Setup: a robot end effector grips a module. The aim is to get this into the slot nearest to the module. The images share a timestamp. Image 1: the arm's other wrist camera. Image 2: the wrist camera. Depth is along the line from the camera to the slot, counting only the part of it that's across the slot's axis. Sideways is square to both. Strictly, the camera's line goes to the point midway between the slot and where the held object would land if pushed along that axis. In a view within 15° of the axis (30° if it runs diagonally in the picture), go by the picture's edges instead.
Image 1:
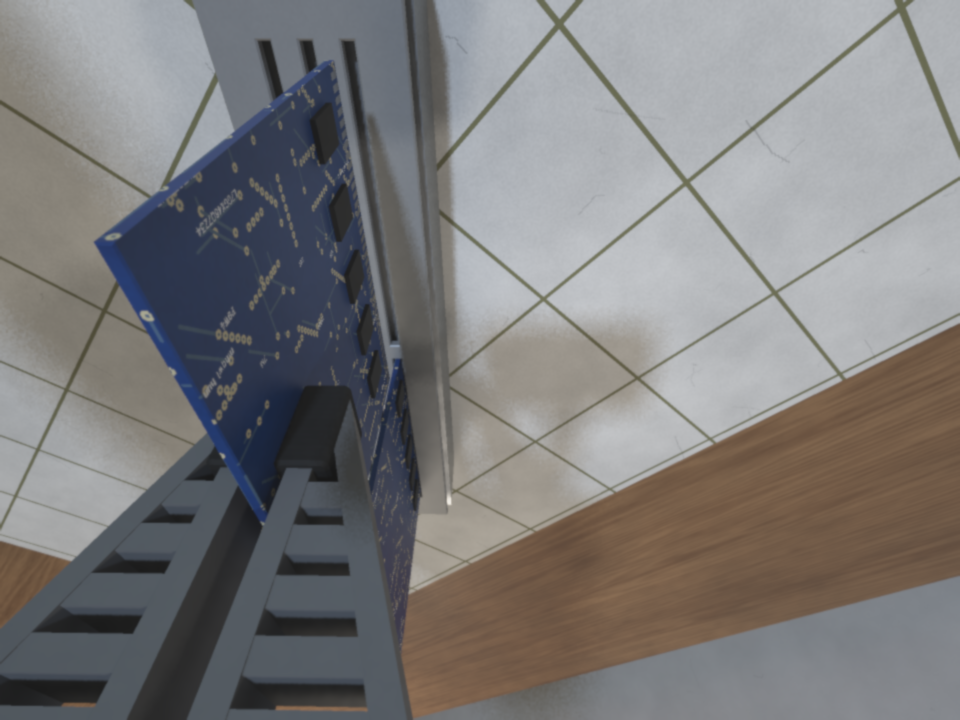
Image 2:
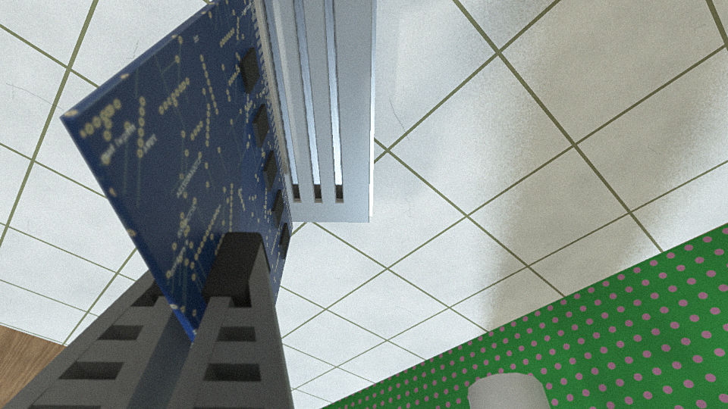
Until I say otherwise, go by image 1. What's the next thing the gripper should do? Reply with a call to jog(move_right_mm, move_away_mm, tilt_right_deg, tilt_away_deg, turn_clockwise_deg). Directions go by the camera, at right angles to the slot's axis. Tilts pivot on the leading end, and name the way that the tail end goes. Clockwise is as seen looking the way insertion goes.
jog(-0.1, -0.2, 0, 0, 0)
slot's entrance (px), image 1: (376, 226)
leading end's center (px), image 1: (365, 256)
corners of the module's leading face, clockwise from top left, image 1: (327, 71), (336, 71), (389, 373), (383, 373)
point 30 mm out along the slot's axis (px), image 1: (351, 291)
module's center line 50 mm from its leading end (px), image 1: (305, 415)
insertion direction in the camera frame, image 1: [0.01, -0.67, 0.74]
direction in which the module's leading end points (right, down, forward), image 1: [0.01, -0.67, 0.74]
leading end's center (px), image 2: (274, 130)
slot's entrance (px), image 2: (282, 108)
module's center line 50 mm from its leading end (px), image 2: (226, 255)
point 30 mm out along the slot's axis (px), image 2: (263, 159)
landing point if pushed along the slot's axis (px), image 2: (282, 108)
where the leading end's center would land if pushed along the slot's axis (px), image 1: (376, 227)
